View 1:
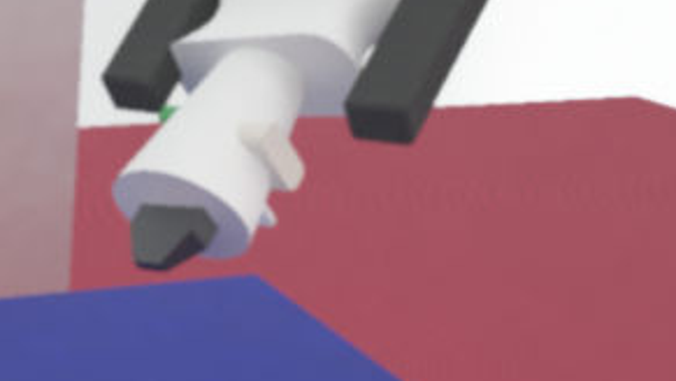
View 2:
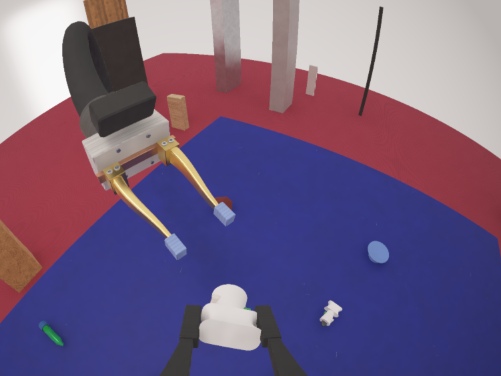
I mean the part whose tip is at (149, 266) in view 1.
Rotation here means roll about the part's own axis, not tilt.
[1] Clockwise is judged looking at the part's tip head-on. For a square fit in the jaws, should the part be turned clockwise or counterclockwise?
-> Clockwise
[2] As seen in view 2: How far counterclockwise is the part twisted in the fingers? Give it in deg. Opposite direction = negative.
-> -12
